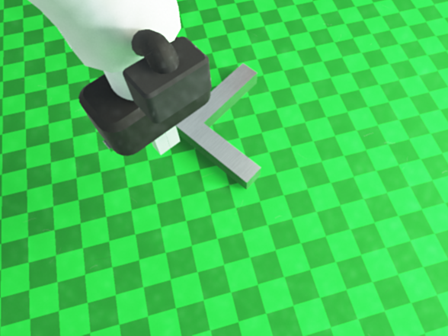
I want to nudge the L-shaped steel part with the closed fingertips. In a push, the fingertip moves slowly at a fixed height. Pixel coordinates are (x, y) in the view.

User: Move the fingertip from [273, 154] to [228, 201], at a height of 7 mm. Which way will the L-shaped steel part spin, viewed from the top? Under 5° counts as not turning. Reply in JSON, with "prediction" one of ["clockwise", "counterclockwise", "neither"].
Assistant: {"prediction": "clockwise"}
